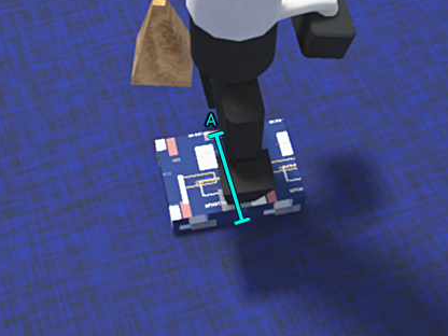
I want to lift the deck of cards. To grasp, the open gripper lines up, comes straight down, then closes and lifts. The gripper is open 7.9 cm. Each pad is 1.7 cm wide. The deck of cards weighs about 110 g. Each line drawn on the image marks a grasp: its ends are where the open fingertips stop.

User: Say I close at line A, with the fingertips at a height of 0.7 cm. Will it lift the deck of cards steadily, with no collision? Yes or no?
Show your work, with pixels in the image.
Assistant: Open fingertips: [216, 134] and [242, 221]
Way in: clear.
The fingers overlap it by 1.3 cm from their tips.
Width at the pads: 7.0 cm
Once gripped, the pads press on it head-on.
Weight: about 110 g
Center of mass: [228, 175], 0.0 cm horizontally from the middle of where it's gripped
The pads can hold that.
Answer: Yes
